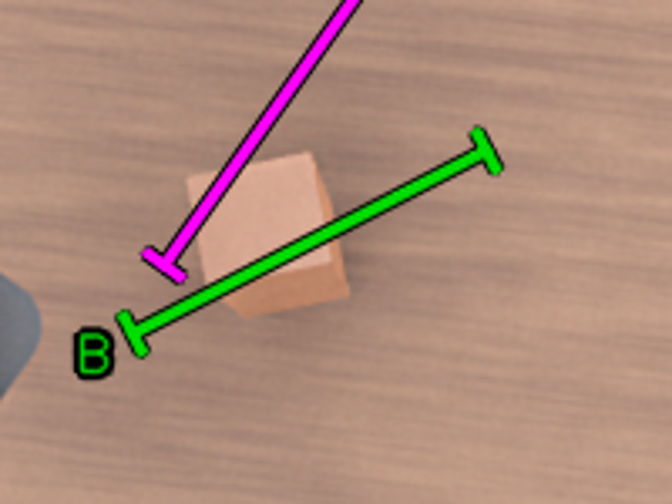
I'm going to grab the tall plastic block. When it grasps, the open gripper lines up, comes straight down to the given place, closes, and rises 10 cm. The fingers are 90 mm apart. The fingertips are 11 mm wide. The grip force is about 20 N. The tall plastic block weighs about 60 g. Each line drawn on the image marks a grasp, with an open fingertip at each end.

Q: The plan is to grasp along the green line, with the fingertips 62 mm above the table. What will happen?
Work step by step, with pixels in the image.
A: Open fingertips: [132, 333] and [486, 150]
Way in: clear.
The fingers overlap it by 43 mm from their tips.
Width at the pads: 31 mm
Once gripped, the pads press on it head-on.
Weight: about 60 g
Center of mass: [274, 241], 6 mm horizontally from the middle of where it's gripped
The pads can hold that.
Answer: It's held firmly, and lifts cleanly.
